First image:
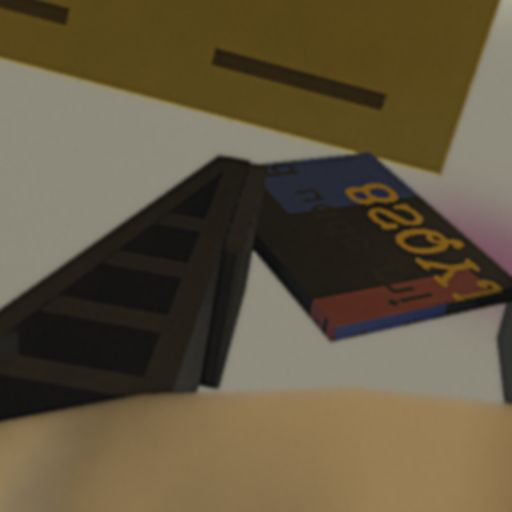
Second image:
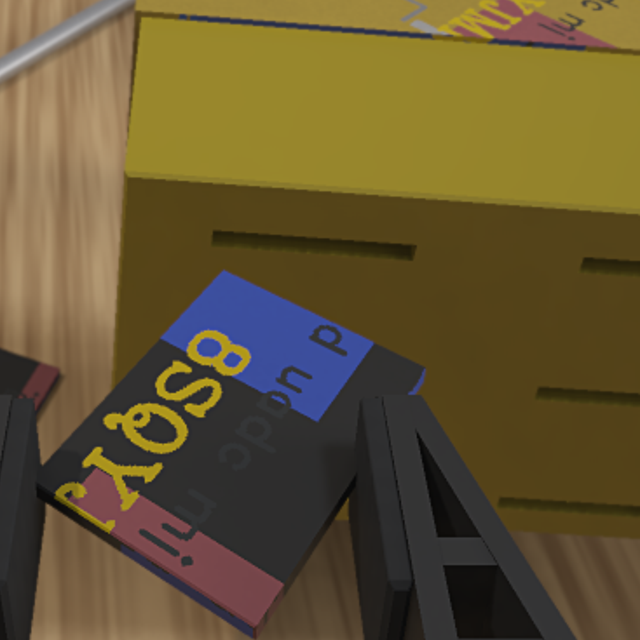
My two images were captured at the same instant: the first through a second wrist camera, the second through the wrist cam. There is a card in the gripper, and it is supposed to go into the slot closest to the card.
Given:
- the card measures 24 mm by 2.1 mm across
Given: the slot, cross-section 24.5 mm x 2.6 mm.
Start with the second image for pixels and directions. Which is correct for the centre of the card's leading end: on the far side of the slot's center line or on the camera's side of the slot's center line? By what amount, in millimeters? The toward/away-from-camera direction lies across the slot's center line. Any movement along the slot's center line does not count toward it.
camera's side, 4.8 mm
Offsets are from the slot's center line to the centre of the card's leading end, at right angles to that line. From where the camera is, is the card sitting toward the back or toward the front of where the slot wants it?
front
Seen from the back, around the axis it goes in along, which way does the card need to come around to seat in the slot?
Clockwise
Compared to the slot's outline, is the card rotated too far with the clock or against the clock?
against
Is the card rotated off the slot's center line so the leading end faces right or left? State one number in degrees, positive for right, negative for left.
33
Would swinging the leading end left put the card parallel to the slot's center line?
yes
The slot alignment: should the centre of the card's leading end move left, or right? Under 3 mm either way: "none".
none
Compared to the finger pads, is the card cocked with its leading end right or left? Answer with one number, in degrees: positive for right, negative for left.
34
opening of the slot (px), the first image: [299, 79]
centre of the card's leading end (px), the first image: [287, 167]
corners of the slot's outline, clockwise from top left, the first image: [215, 47], [387, 94], [382, 111], [211, 64]
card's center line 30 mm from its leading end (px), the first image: [422, 302]
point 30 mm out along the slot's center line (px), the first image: [275, 182]
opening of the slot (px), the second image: [313, 245]
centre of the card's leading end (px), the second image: [319, 322]
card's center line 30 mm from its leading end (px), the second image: [149, 538]
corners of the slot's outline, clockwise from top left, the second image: [212, 230], [417, 245], [413, 261], [210, 246]
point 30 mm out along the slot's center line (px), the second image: [335, 456]
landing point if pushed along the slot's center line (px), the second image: [308, 215]
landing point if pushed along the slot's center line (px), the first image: [299, 111]
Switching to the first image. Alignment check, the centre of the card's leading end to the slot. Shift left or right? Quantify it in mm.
left, 1.0 mm
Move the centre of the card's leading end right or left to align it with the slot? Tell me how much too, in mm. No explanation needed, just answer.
left, 1.0 mm
